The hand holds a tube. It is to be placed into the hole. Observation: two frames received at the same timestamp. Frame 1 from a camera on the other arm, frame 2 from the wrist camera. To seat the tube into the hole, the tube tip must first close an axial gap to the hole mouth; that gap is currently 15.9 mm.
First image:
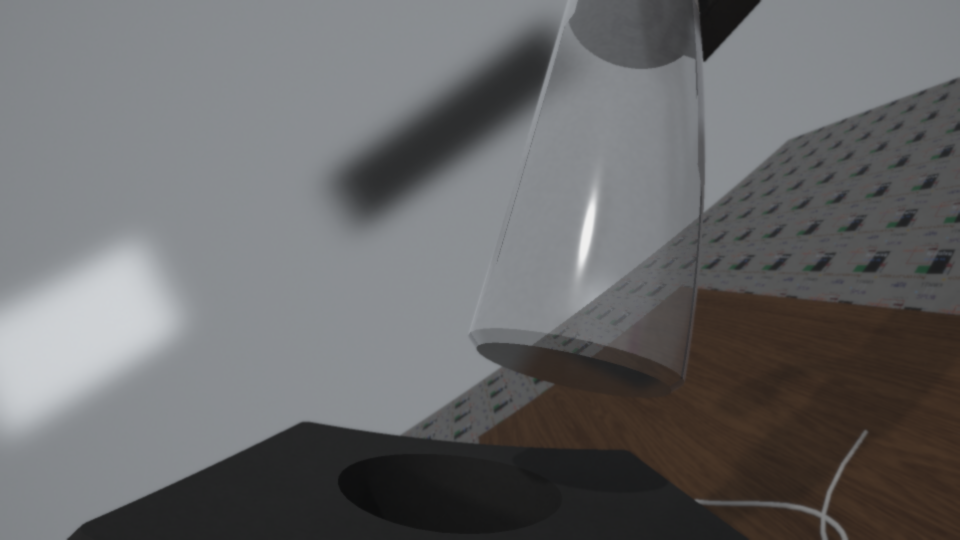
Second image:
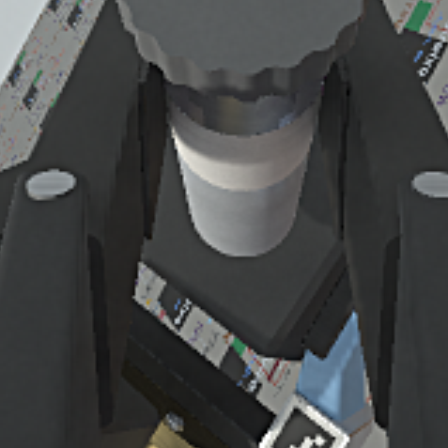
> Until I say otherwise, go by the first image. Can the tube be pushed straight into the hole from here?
No. Swing the tube's tail end 10 degrees left and 13 degrees toward the camera, pivoting on its leading end. Shift the tube 12.8 mm left and 5.6 mm away from the camera. Then slide it straight in.
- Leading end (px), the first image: (572,374)
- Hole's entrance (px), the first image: (450,485)
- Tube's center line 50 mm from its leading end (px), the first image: (628,57)
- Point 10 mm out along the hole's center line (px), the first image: (456,409)
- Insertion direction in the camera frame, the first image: [-0.09, 0.99, -0.14]
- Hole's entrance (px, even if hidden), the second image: (238,165)
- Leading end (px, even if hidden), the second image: (243,204)
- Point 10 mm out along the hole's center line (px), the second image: (226,156)
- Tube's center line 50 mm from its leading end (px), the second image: (243,140)
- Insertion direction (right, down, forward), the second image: [0.30, 0.34, 0.89]
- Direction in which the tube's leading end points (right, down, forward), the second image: [0.02, 0.40, 0.92]
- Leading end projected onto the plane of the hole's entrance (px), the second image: (261,215)
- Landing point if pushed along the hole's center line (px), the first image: (556,511)
